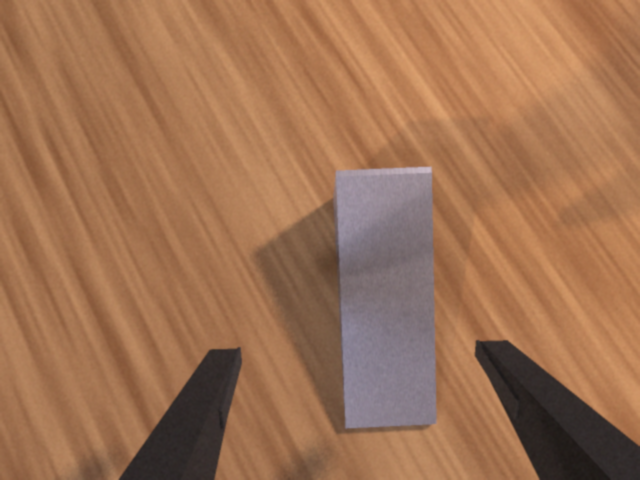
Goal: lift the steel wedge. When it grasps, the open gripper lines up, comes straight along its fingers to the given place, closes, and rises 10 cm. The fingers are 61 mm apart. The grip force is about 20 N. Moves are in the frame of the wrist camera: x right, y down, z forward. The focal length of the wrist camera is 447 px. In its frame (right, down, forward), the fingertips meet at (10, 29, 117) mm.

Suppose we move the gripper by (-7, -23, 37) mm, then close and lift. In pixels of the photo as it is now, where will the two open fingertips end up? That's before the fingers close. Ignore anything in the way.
(238, 261) and (416, 255)

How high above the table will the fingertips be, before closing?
11 mm

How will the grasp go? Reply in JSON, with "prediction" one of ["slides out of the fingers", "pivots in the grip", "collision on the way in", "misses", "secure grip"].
{"prediction": "collision on the way in"}
